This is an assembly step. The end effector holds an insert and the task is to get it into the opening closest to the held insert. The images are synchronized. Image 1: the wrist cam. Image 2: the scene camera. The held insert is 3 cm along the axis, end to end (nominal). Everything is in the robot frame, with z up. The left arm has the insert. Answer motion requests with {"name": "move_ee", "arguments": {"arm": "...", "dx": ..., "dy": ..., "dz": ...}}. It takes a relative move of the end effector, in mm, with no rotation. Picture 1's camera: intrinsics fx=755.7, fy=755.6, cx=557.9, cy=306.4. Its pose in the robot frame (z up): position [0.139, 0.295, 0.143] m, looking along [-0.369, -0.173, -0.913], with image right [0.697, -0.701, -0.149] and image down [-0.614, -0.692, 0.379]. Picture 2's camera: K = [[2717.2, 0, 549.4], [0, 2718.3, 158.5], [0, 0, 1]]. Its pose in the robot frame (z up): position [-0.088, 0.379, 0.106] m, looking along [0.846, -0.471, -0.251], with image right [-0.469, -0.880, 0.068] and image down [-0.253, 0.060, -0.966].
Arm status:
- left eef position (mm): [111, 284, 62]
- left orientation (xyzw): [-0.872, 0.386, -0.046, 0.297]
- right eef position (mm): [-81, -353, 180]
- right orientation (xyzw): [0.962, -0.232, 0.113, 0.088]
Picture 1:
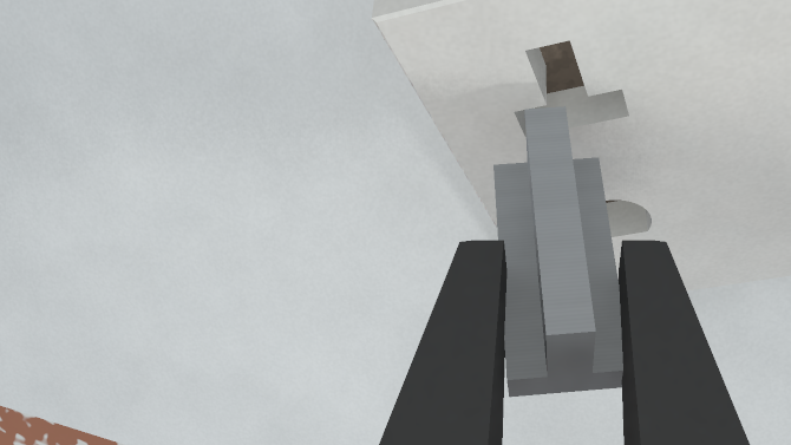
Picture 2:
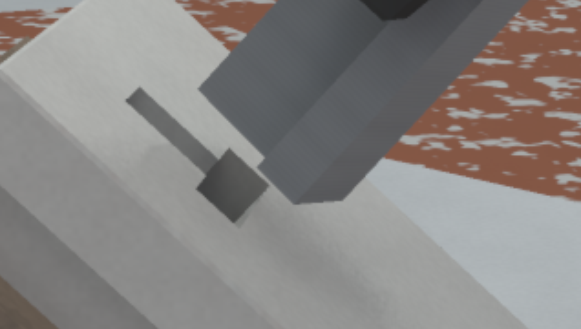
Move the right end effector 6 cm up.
{"name": "move_ee", "arguments": {"arm": "right", "dx": 0, "dy": 0, "dz": 60}}

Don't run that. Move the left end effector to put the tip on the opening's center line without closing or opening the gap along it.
{"name": "move_ee", "arguments": {"arm": "left", "dx": 4, "dy": 1, "dz": 2}}
